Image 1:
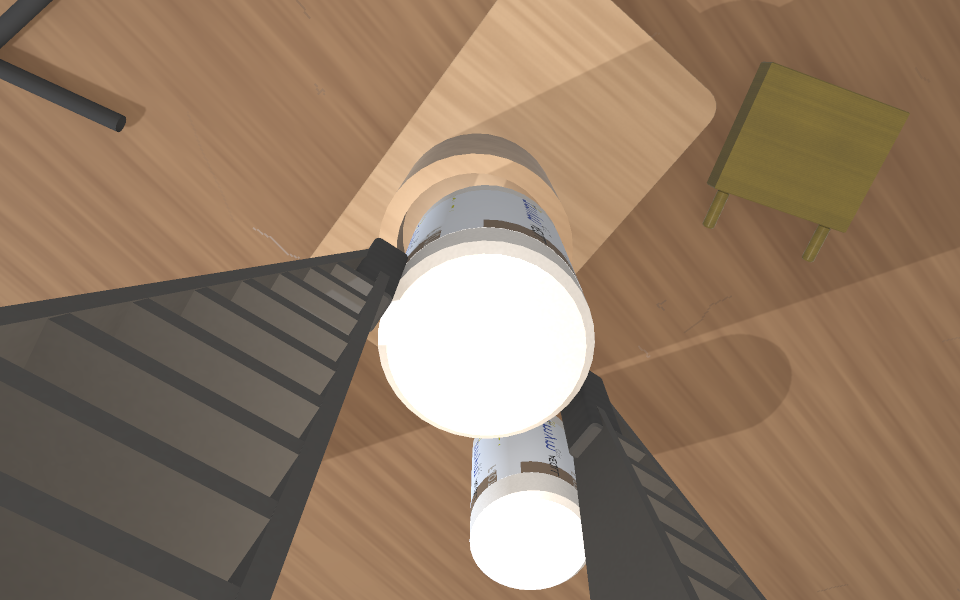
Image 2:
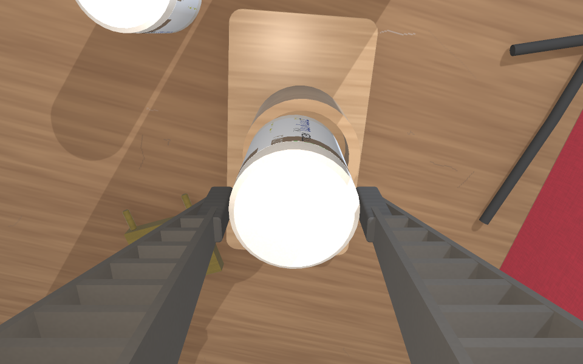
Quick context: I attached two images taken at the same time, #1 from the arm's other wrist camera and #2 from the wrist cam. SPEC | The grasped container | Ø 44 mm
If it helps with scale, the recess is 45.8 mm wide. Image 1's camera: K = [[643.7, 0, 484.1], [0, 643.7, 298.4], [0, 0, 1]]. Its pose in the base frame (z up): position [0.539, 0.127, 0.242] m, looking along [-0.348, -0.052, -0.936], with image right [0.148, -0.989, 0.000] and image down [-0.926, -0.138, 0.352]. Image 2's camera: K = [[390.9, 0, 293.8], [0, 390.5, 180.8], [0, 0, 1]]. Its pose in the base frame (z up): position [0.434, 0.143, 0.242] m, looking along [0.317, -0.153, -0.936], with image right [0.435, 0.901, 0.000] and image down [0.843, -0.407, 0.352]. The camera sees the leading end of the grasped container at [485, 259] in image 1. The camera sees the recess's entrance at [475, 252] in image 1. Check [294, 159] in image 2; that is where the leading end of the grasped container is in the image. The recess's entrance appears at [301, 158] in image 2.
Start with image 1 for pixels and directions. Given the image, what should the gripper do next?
Move the grasped container 0.30 cm to the left and 0.16 cm nearer to the camera. Then push it straight in.
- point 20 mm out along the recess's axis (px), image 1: [474, 274]
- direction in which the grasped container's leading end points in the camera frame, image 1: [0.00, -0.35, 0.94]
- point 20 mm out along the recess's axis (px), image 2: [302, 171]
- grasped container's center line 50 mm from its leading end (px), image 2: [294, 201]
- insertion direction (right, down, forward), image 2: [0.00, -0.35, 0.94]
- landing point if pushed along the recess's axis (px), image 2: [294, 158]
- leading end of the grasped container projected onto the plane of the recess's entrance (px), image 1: [485, 257]
